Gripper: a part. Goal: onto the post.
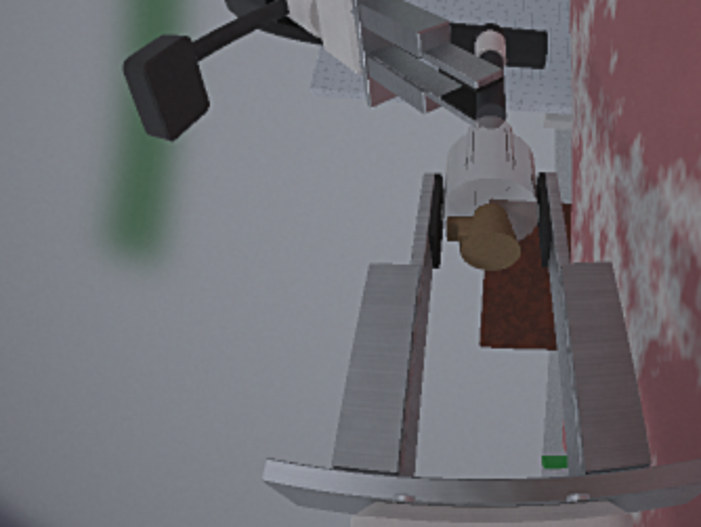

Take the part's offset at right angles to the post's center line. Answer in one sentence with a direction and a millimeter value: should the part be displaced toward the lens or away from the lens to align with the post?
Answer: It should be displaced 5.7 mm away from the lens.
